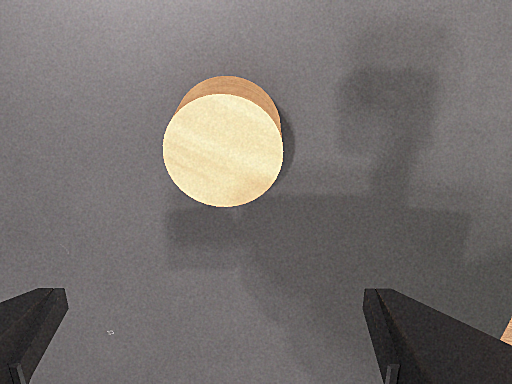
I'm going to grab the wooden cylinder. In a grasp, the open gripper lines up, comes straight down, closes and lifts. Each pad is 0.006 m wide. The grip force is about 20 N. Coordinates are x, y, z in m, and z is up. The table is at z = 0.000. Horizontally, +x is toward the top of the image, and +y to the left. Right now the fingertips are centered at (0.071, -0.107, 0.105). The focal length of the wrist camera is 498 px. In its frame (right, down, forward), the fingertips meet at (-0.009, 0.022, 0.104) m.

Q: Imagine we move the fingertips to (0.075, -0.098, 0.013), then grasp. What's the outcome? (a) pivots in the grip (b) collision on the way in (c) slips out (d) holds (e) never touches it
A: d
